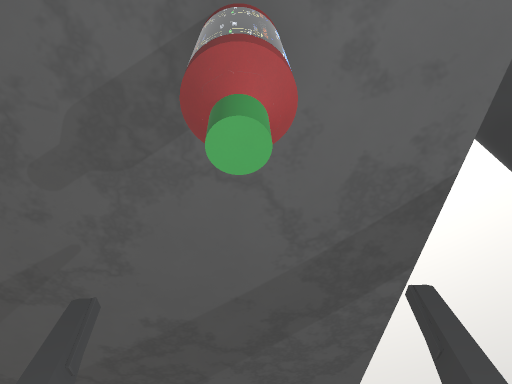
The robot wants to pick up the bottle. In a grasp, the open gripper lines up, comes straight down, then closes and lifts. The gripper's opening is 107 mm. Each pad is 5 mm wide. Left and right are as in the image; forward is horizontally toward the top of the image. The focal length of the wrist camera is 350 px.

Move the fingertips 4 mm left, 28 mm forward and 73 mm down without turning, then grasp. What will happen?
It's held firmly, and lifts cleanly.

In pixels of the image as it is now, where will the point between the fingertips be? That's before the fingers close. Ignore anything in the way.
(241, 128)

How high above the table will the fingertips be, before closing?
131 mm

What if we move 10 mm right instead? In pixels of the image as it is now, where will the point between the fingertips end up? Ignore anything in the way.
(283, 294)

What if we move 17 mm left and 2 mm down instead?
(205, 292)
